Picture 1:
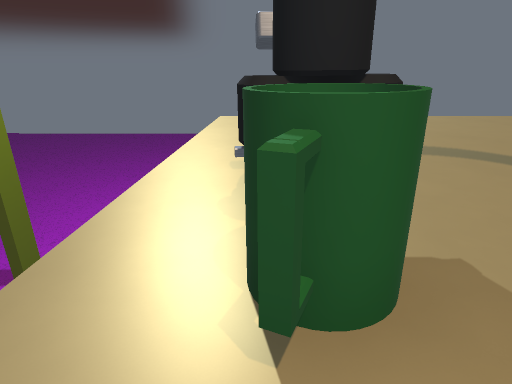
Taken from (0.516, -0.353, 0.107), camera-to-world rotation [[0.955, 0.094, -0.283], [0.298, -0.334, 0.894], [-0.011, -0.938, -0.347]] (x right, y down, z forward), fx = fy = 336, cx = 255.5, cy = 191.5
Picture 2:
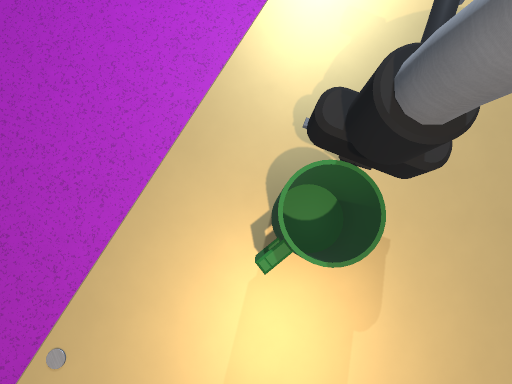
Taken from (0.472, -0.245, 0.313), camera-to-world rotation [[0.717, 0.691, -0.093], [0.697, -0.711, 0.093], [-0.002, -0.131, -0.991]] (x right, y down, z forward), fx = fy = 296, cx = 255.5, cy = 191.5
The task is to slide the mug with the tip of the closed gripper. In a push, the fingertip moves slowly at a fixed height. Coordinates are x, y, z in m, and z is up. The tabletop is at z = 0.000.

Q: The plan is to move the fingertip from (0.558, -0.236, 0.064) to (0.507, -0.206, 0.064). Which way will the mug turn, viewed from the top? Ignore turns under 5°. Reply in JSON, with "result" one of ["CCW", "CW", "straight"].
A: {"result": "straight"}
